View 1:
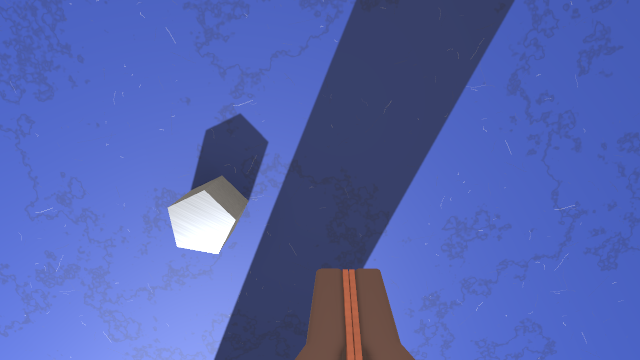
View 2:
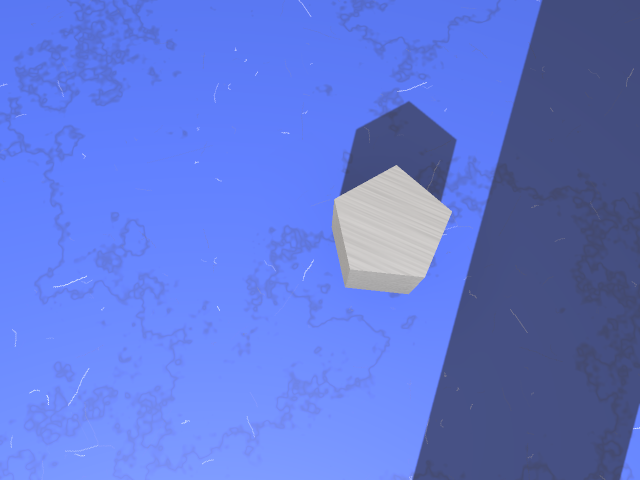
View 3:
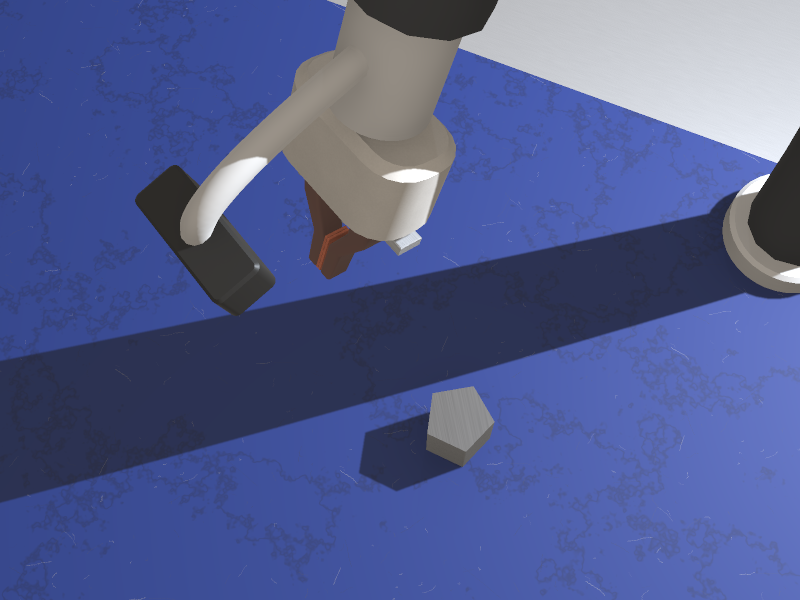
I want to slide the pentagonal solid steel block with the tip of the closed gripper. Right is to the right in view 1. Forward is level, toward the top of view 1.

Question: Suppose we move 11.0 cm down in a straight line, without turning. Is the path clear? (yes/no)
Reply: yes
